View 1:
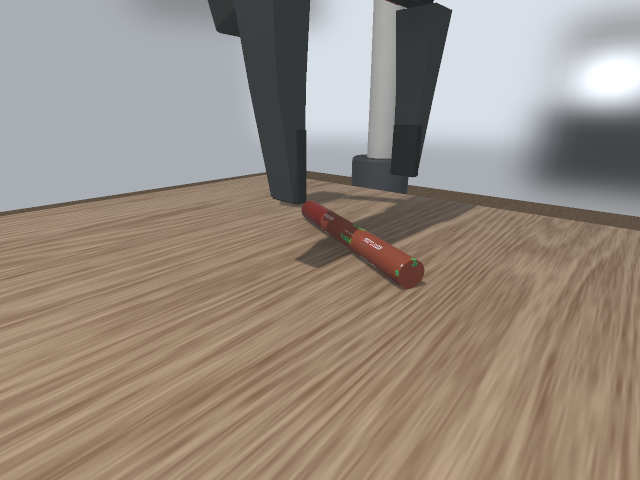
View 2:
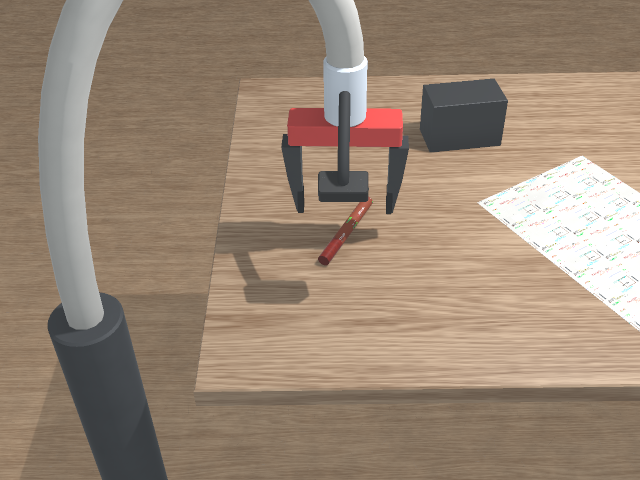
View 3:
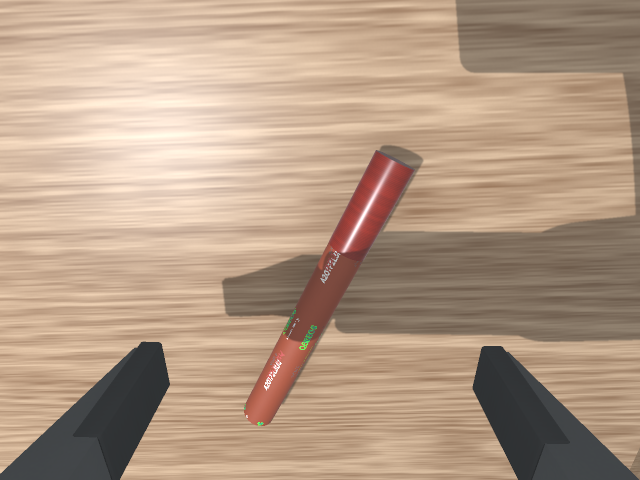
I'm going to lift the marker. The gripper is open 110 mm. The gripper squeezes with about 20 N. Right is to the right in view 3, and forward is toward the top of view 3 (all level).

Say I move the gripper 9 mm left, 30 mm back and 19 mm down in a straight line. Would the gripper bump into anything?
No.
